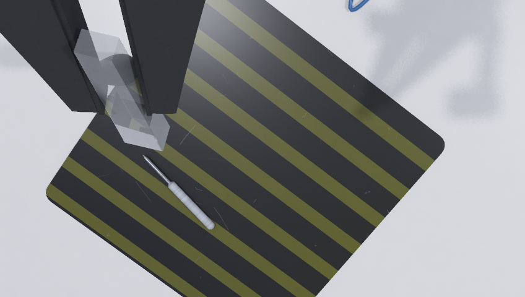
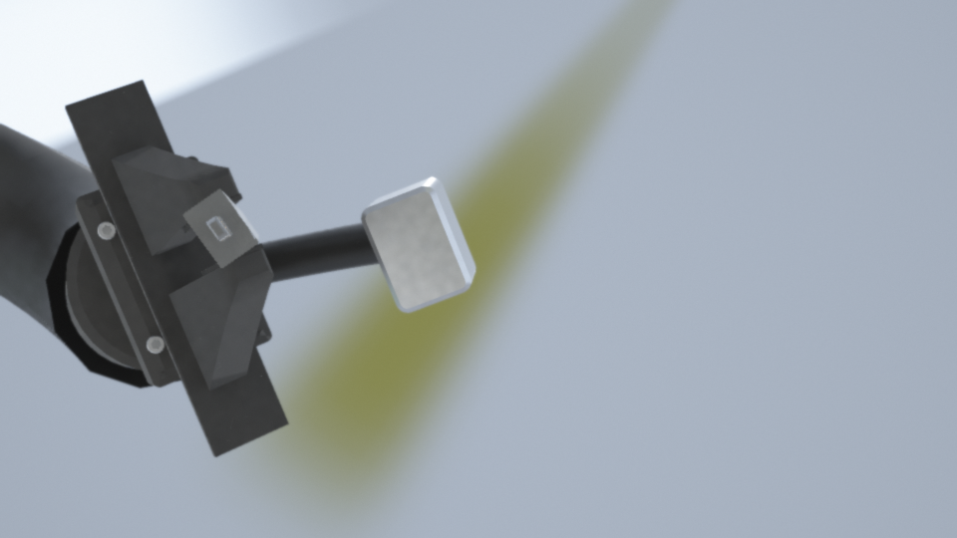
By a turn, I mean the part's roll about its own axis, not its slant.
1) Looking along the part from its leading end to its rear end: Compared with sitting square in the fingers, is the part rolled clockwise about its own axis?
no
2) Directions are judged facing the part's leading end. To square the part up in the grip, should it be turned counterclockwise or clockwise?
clockwise
